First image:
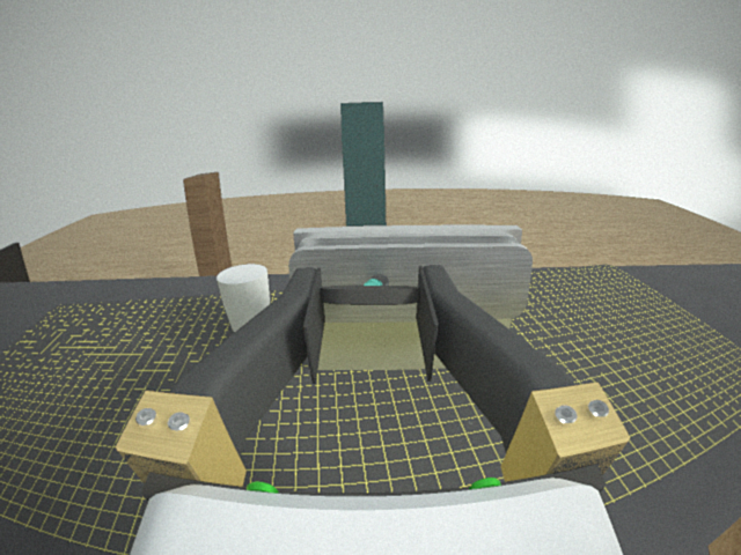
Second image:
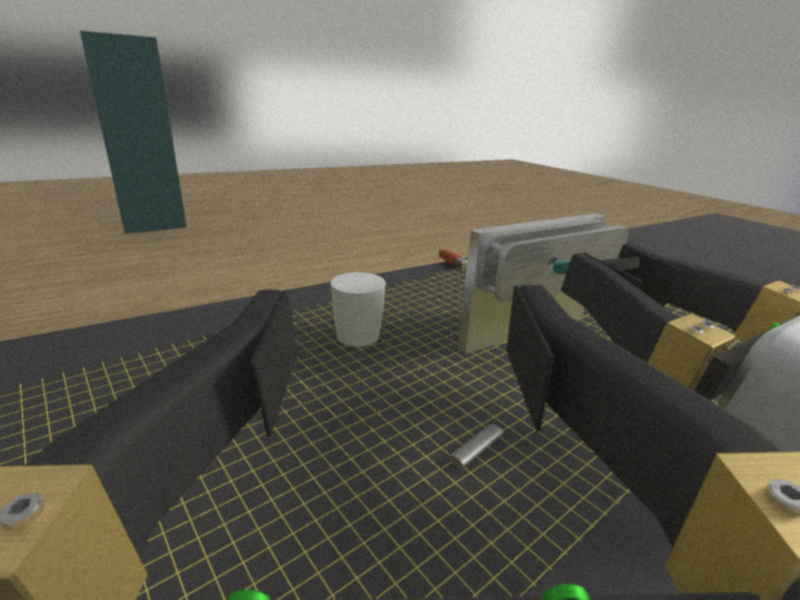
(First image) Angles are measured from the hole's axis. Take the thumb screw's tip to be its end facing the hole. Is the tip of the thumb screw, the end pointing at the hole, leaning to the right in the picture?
Yes
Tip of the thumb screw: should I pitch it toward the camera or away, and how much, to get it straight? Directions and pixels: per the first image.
Toward, 20.8°
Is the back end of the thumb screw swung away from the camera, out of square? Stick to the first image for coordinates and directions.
No
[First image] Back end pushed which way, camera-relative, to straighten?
Away from the camera.
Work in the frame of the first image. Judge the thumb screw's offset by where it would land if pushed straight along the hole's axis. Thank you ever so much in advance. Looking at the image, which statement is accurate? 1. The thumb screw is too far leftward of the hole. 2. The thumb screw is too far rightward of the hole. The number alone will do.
1
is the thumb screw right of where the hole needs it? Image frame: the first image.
no
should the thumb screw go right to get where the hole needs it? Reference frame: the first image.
yes
